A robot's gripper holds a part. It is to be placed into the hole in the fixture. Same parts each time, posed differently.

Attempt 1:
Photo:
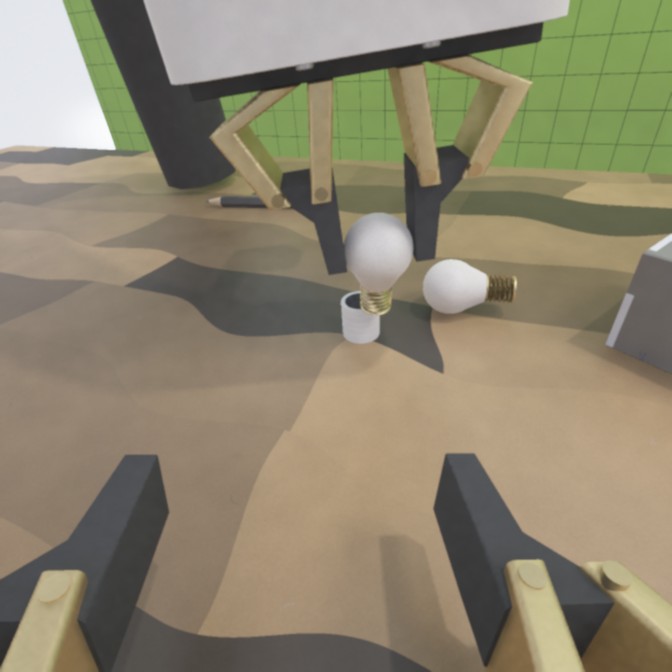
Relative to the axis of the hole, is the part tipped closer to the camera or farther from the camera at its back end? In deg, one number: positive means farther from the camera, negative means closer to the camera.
-10
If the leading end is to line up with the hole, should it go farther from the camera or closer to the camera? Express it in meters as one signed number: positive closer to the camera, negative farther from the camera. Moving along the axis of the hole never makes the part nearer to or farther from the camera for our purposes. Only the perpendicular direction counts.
-0.011
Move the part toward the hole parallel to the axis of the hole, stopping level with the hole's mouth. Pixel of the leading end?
(375, 312)
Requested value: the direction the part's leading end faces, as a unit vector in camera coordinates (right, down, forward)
[0.04, 0.69, 0.73]

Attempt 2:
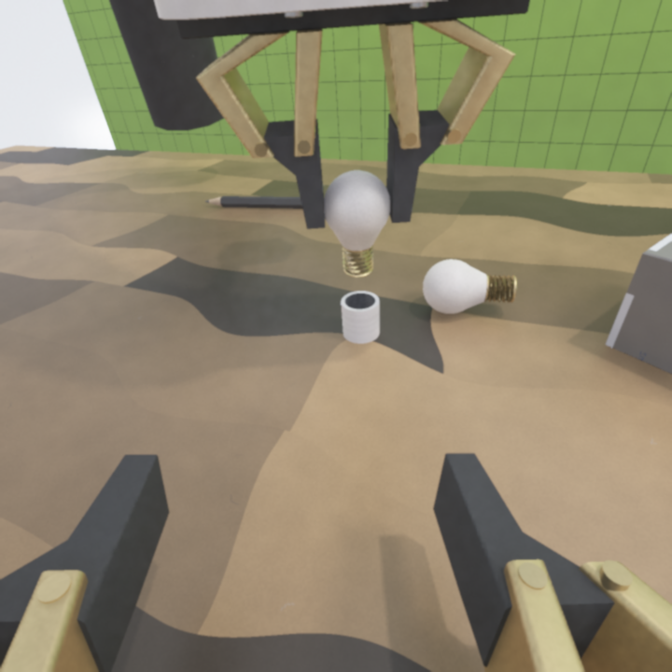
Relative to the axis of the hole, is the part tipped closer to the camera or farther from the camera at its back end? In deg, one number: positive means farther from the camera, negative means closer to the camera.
-5
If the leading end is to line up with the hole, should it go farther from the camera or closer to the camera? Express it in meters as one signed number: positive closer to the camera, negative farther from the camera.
0.002
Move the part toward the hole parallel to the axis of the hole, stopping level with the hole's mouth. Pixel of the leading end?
(359, 298)
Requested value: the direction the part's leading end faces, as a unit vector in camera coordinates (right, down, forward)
[0.06, 0.74, 0.67]

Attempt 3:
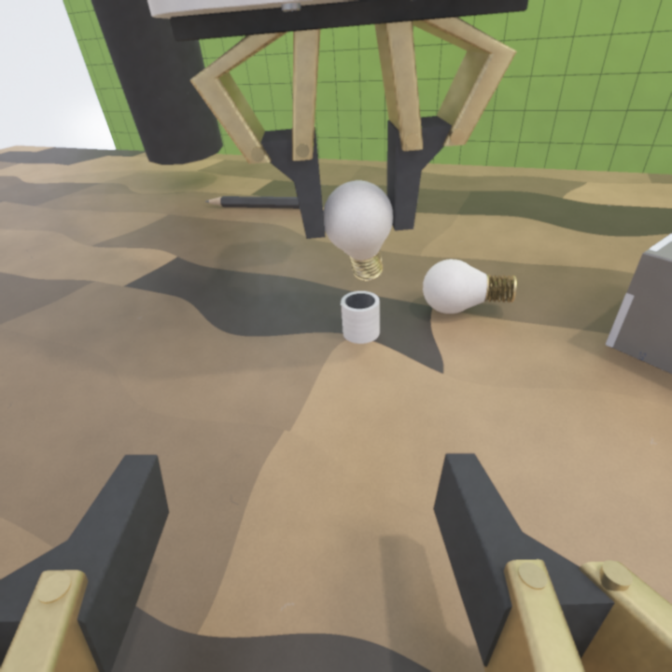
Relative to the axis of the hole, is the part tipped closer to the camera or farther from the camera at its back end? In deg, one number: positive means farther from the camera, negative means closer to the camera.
-20
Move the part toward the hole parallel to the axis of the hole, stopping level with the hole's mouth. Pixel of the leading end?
(368, 300)
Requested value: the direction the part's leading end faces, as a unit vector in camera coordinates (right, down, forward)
[0.20, 0.54, 0.82]

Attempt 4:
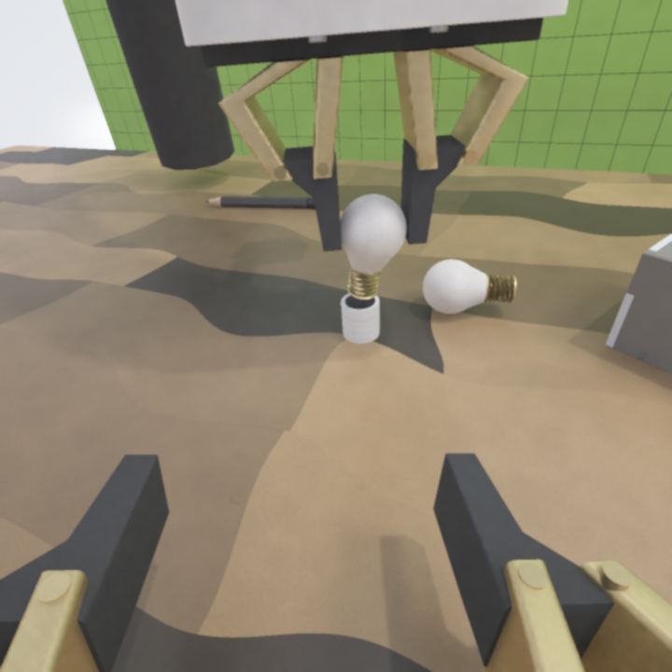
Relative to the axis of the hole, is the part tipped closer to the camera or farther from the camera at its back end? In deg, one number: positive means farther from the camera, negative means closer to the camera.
-2
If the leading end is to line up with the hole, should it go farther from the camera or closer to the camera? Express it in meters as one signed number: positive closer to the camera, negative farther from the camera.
-0.005
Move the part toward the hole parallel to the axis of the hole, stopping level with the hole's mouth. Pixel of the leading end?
(362, 306)
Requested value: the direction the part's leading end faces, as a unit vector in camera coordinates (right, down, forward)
[-0.10, 0.77, 0.63]

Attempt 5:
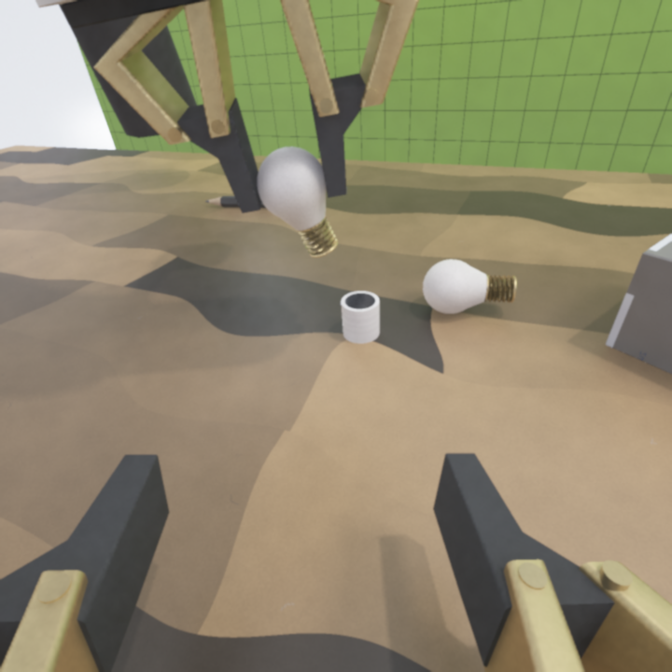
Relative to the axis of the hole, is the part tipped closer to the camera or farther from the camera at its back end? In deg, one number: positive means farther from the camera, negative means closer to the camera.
0
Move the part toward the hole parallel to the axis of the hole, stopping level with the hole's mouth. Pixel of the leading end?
(329, 302)
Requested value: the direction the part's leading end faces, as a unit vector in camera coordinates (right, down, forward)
[0.40, 0.73, 0.55]

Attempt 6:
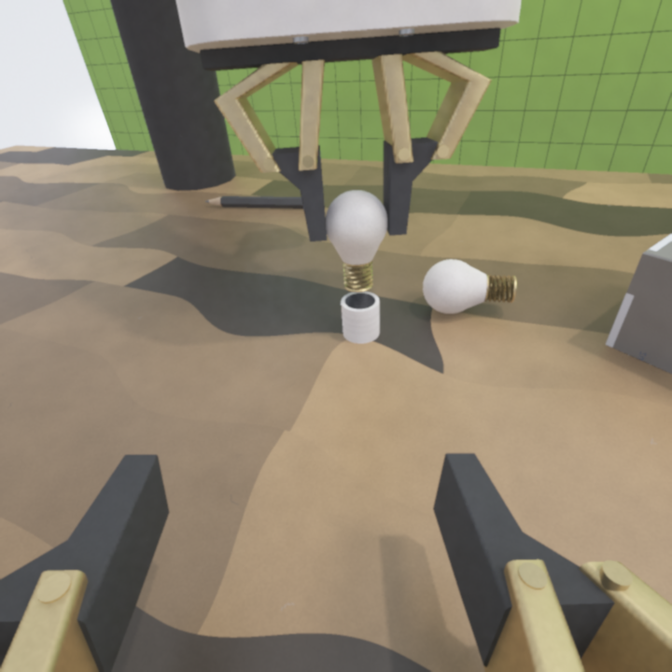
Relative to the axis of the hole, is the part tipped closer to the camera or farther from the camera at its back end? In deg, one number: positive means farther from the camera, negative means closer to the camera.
6
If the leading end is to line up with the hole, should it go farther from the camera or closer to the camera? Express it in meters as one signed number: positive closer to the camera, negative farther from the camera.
0.004
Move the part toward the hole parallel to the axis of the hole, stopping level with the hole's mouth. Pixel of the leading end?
(359, 296)
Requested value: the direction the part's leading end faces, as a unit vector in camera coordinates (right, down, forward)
[0.06, 0.86, 0.51]

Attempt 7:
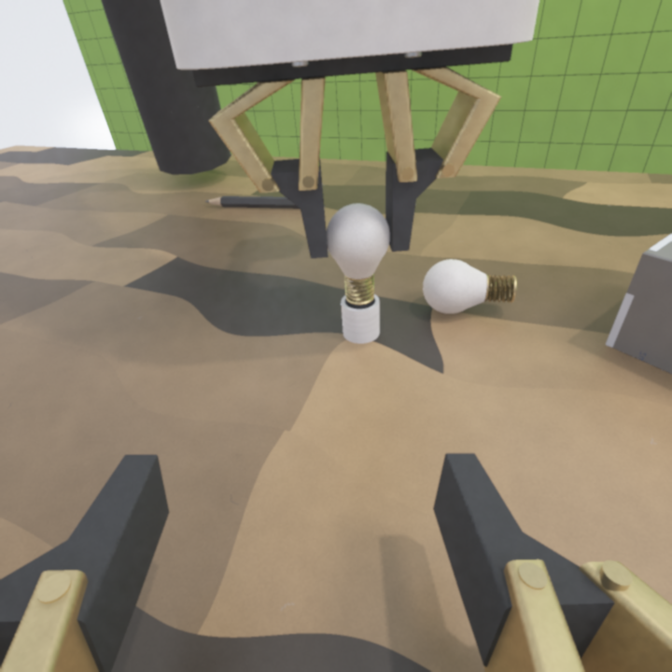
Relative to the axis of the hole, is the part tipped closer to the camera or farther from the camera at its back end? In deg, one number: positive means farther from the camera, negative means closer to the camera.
0
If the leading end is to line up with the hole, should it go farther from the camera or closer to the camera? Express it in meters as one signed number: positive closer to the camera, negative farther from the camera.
0.000
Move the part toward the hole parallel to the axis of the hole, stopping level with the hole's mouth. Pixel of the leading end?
(360, 300)
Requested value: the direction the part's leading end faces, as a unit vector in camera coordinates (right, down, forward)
[0.07, 0.80, 0.60]

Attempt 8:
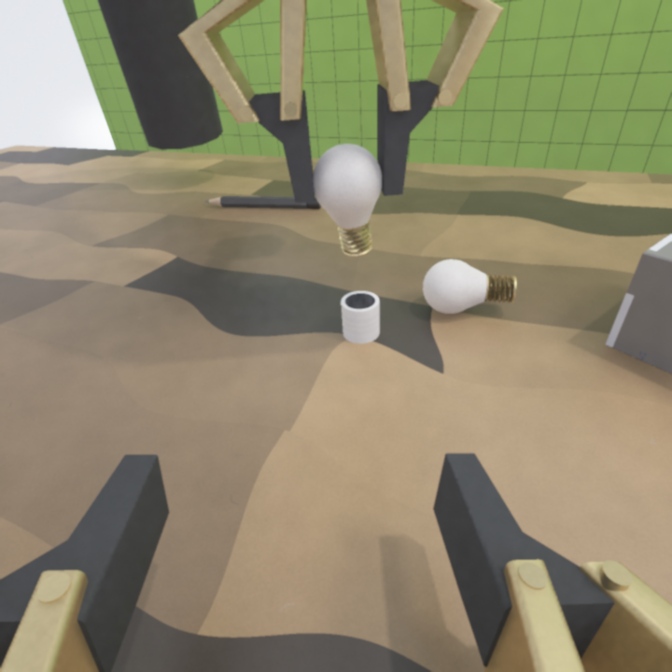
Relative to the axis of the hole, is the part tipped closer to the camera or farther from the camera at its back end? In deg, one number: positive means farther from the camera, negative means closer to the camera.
-6
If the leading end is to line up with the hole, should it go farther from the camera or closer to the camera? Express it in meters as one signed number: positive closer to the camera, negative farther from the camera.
0.002
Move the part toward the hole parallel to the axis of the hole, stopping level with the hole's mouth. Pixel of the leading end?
(359, 298)
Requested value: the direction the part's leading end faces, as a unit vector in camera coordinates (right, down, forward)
[0.17, 0.73, 0.66]
